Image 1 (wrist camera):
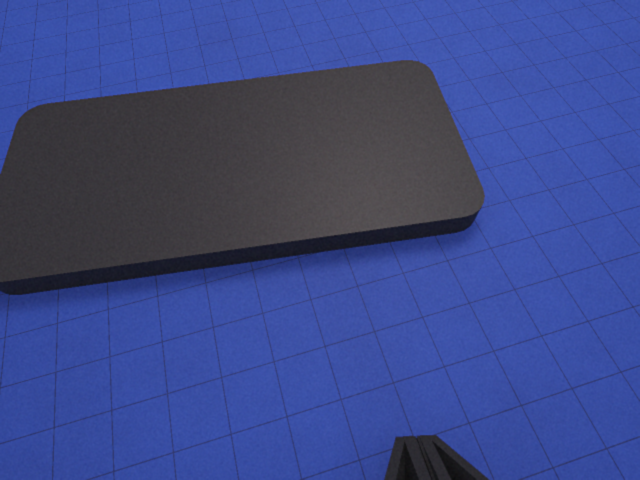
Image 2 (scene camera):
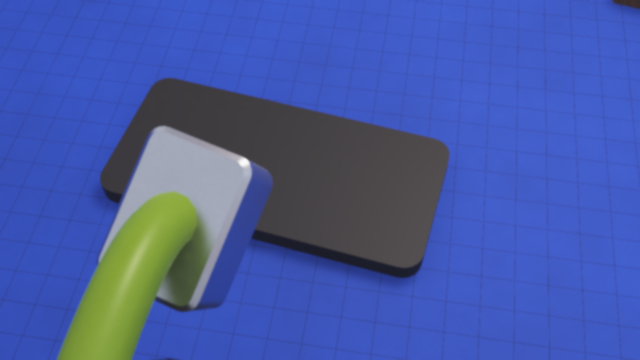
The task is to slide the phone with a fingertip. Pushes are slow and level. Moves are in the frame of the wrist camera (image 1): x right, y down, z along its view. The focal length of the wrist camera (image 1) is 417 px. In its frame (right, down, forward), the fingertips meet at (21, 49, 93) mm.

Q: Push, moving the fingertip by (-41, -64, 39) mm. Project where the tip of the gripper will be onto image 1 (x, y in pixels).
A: (257, 191)

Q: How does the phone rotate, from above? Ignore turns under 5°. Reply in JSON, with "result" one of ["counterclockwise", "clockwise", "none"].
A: {"result": "none"}

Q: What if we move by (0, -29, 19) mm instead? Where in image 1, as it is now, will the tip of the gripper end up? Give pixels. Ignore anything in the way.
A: (400, 314)

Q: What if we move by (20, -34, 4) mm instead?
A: (498, 304)
